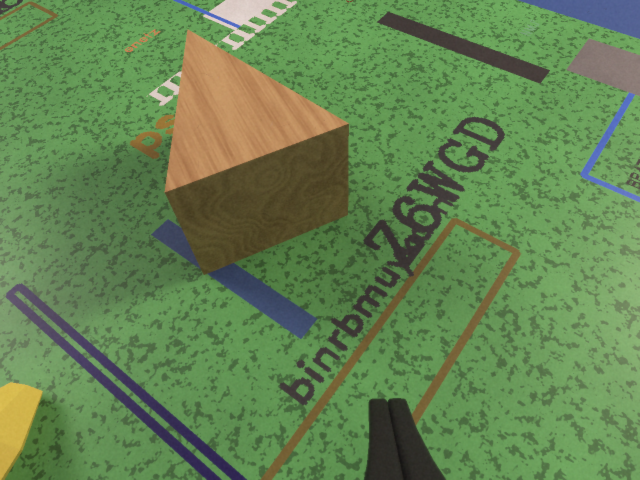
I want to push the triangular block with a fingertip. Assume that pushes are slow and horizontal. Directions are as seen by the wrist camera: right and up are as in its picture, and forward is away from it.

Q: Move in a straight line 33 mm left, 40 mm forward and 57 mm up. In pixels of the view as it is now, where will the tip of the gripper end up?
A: (258, 175)

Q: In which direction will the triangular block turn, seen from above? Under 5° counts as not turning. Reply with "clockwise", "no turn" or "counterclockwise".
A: no turn

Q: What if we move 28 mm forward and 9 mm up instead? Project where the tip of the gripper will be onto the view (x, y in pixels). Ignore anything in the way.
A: (373, 341)

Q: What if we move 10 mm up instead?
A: (387, 364)

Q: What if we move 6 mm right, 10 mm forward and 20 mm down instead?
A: (406, 476)

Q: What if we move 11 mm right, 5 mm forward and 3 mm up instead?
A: (429, 389)
